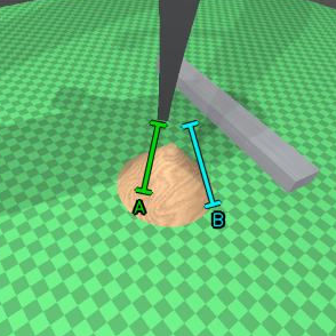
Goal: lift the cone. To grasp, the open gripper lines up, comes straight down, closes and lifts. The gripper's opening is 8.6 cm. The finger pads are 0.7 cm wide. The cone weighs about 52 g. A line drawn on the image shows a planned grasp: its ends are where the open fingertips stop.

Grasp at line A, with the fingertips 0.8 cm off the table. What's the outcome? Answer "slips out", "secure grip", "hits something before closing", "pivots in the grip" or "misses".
hits something before closing
